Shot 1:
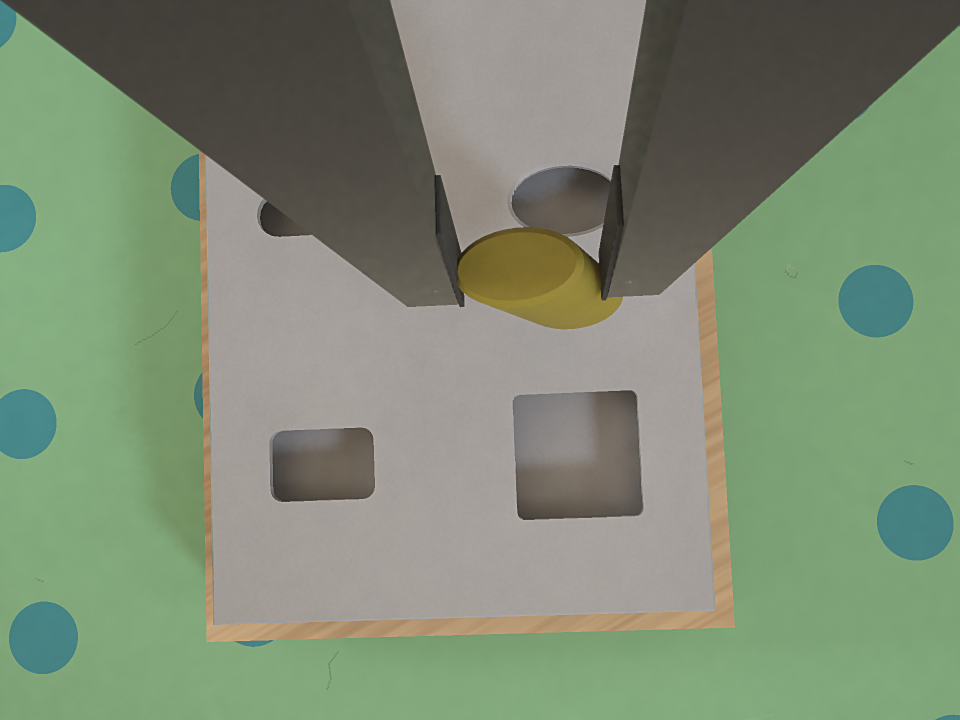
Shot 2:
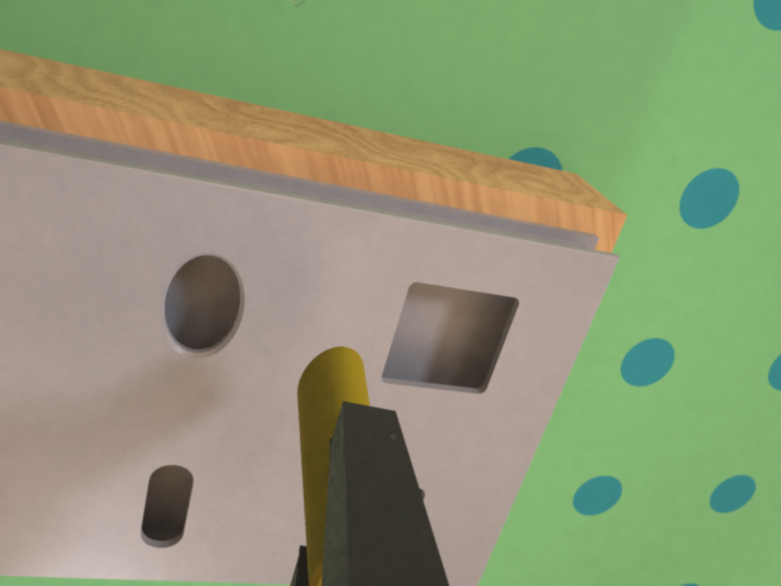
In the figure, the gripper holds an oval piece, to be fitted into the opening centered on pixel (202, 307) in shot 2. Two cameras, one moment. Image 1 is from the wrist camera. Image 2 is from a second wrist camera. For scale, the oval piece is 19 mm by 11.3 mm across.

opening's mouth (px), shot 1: (565, 198)
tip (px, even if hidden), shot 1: (571, 298)
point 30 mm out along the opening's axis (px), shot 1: (570, 154)
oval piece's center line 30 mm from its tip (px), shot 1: (530, 274)
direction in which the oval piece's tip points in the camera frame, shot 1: [0.30, 0.05, 0.95]
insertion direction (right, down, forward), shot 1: [0.06, 0.08, 1.00]
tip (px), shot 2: (330, 379)
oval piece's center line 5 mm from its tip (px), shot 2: (332, 401)
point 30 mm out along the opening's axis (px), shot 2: (197, 400)
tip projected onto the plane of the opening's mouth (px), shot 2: (318, 325)
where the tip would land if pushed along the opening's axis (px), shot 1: (567, 311)
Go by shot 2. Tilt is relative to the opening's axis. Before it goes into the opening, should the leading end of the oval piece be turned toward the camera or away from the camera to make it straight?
away
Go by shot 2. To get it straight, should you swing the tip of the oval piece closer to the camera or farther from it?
farther
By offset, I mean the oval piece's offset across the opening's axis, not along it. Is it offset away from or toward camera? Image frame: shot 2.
Away
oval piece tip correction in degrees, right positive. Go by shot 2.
-3
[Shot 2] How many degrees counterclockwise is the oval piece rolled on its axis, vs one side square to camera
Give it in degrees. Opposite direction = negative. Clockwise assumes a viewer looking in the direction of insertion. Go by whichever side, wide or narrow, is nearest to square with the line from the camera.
-18
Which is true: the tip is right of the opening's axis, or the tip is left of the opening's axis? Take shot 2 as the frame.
right
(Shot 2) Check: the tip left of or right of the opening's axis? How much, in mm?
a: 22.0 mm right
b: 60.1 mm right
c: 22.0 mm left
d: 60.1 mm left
a
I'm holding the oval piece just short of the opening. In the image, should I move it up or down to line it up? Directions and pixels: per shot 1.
up
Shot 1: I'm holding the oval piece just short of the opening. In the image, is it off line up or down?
down
